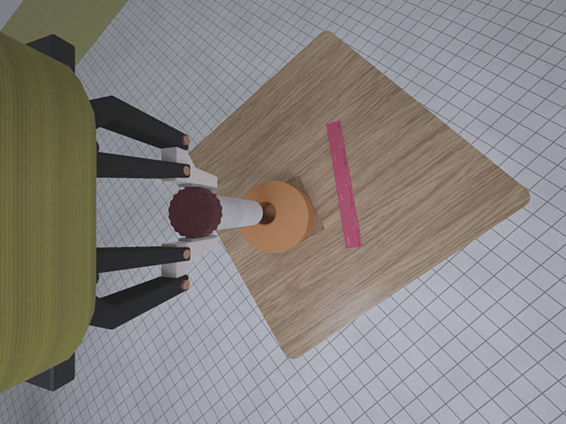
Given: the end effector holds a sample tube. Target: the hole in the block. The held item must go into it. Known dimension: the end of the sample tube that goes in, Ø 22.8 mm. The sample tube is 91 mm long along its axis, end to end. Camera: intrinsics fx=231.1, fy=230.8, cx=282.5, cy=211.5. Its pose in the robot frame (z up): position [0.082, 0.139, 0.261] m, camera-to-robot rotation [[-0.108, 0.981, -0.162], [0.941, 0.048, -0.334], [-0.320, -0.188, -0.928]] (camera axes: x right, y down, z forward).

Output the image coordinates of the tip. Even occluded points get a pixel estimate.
[251, 212]
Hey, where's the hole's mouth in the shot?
[264, 213]
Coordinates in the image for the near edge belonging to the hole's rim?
[275, 213]
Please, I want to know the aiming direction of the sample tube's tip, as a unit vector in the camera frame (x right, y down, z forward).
[0.24, 0.01, 0.97]
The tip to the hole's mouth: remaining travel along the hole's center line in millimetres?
Can't tell exactly from this far: roughly 20 to 46 mm. A closer look would settle it.
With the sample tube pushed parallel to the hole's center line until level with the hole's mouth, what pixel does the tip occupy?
[265, 213]
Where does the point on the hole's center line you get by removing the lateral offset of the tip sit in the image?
[250, 213]
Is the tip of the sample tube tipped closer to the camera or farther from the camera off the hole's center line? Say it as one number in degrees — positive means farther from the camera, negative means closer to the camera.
0
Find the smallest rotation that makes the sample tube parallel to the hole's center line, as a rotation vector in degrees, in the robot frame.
[0, 0, 0]
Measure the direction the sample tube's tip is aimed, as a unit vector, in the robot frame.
[-0.17, -0.10, -0.98]
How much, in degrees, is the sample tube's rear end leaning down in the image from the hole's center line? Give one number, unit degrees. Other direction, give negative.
0
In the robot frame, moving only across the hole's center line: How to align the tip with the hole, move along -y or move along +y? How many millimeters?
-y, 1 mm
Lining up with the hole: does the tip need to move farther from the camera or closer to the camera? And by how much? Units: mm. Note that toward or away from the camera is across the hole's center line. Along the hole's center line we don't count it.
Farther, 1 mm
